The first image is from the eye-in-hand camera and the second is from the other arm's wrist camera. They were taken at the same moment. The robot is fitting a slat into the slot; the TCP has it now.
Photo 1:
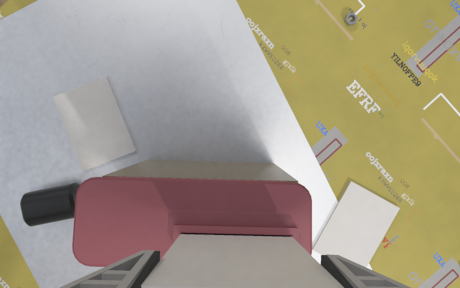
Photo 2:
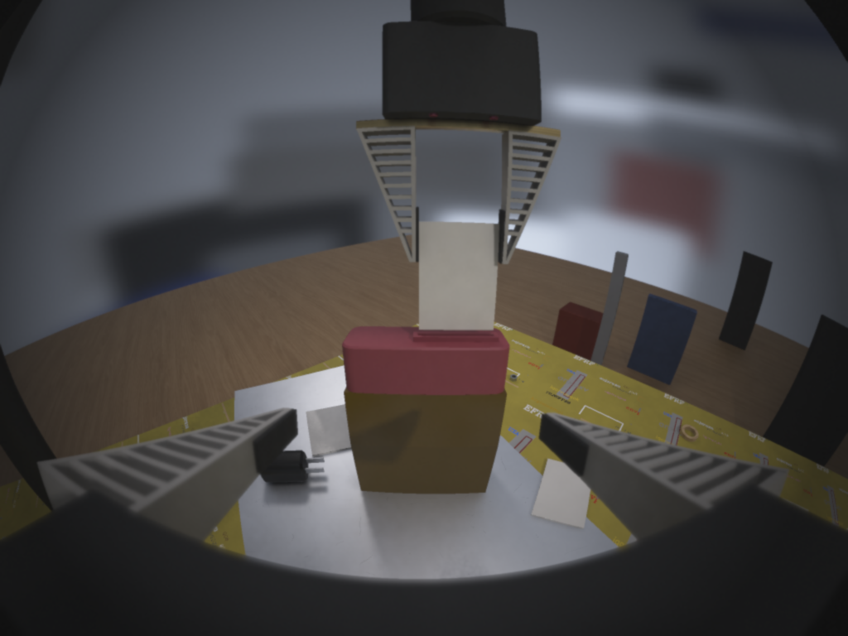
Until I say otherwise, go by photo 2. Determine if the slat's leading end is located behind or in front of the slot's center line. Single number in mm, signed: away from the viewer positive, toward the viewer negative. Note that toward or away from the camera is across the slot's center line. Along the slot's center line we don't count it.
0
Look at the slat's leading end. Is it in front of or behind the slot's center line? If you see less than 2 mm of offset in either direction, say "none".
none
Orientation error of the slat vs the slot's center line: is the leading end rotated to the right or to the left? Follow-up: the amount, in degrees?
0°
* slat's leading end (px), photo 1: [236, 238]
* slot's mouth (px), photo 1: [236, 237]
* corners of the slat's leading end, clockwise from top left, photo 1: [180, 234], [292, 236], [292, 243], [180, 240]
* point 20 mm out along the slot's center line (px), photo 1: [237, 246]
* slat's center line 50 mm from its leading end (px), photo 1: [240, 269]
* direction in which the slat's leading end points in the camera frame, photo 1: [-0.01, 0.10, 1.00]
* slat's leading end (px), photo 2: [456, 329]
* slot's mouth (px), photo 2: [456, 334]
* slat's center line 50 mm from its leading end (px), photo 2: [458, 256]
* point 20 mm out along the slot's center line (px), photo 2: [457, 306]
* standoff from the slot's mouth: 4 mm
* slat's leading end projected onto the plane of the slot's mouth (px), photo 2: [456, 334]
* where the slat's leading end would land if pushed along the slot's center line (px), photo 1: [236, 237]
